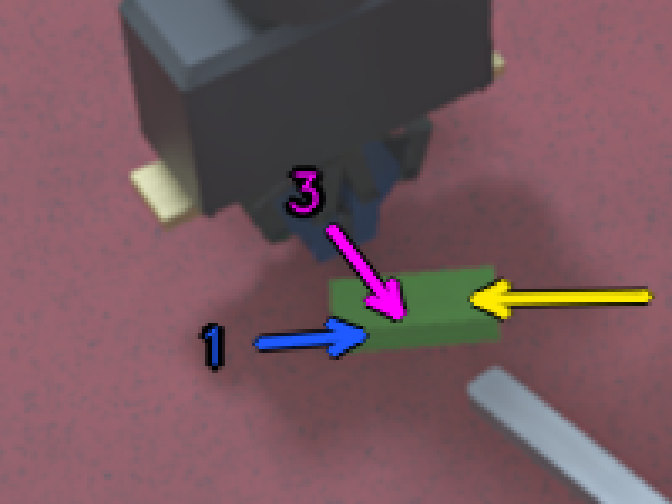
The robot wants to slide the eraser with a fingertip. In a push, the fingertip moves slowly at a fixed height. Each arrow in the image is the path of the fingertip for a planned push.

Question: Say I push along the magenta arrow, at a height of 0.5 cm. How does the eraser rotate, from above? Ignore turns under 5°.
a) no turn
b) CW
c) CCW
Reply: c
